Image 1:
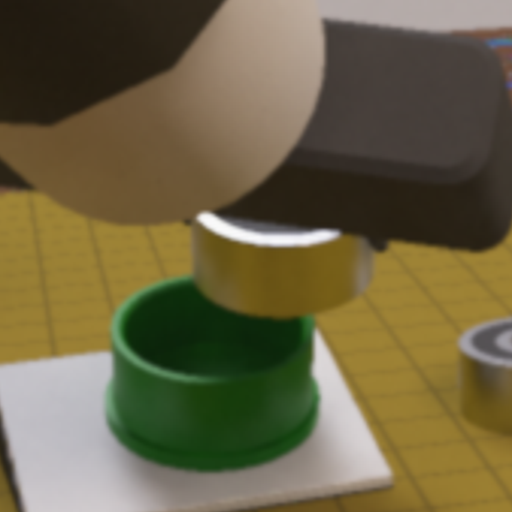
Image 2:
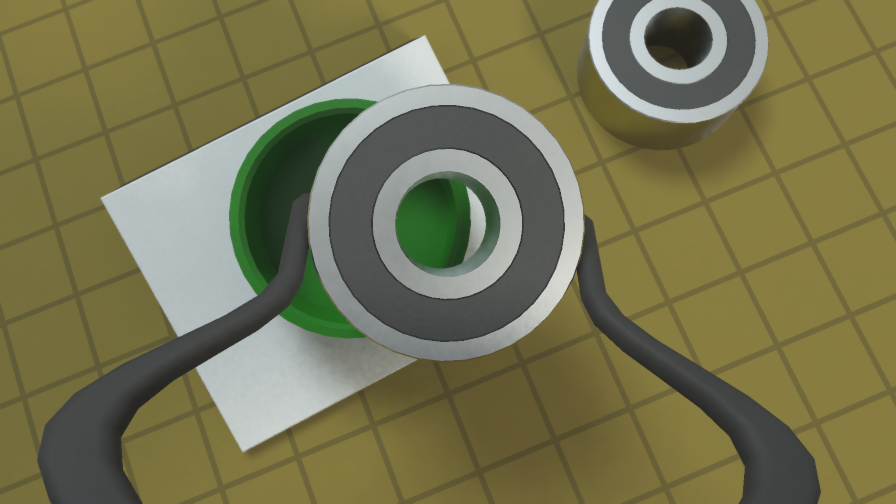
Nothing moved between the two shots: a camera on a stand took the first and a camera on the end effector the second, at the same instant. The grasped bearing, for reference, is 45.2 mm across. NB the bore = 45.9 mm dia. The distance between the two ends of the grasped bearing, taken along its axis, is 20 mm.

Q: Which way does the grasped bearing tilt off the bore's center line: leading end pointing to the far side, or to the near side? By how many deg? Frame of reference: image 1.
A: 0 deg
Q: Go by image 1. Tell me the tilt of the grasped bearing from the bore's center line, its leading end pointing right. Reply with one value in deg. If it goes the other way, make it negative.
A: +1
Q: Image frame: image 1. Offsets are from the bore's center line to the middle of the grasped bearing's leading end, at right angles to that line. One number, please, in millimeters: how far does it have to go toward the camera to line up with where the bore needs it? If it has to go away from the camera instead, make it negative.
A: -4.7 mm
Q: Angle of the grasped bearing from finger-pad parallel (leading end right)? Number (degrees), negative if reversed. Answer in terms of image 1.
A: 0
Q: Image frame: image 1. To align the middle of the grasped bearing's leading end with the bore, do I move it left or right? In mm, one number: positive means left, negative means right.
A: +17.1
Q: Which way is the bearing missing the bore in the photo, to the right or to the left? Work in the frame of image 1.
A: It's missing it to the right.
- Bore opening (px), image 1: (214, 325)
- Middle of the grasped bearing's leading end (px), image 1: (283, 269)
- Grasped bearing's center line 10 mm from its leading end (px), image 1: (283, 234)
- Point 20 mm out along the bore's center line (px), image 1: (214, 258)
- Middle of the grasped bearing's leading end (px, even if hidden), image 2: (441, 223)
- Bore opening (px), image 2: (351, 219)
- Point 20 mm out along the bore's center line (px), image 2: (347, 219)
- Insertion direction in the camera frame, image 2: [-0.09, -0.05, 0.99]
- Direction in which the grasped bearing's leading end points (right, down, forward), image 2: [-0.06, -0.05, 1.00]
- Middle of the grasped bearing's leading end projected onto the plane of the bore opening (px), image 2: (433, 223)
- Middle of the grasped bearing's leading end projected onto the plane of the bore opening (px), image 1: (281, 336)
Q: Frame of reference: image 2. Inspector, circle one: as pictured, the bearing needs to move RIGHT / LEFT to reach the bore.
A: Left
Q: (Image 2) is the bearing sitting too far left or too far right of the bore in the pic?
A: too far right
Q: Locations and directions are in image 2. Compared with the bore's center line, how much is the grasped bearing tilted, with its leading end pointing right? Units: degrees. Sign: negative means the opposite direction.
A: +1
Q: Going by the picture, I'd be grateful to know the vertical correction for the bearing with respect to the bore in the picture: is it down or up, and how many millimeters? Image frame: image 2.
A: Up, 0.8 mm
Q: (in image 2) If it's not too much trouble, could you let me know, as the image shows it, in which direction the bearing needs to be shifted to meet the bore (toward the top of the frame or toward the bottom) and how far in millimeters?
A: Toward the top of the frame, 0.8 mm
